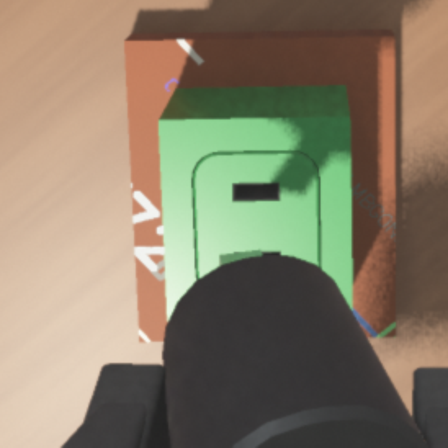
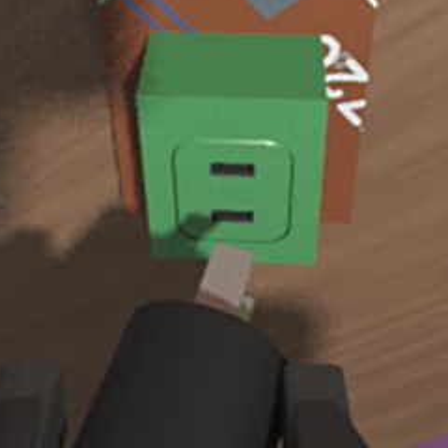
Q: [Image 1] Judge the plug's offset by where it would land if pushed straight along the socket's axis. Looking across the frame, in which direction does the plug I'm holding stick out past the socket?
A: To the left.
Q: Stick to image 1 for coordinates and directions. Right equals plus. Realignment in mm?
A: 1 mm
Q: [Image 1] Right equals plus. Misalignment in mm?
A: -1 mm
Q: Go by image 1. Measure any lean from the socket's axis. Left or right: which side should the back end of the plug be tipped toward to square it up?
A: Left
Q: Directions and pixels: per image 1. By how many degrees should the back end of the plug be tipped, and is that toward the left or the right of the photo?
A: 13°, toward the left.
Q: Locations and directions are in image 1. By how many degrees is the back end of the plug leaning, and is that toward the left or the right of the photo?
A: 13°, toward the right.
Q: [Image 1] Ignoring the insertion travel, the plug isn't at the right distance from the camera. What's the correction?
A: Bring it closer to the camera.
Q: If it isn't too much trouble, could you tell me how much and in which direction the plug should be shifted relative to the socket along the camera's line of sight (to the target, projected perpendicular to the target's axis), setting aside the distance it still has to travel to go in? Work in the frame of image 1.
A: 2 mm toward the camera
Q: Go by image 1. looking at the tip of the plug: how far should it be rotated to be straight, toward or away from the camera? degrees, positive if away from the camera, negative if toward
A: -4°
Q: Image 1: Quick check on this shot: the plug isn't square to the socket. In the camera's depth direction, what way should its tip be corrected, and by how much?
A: Toward the camera, 4°
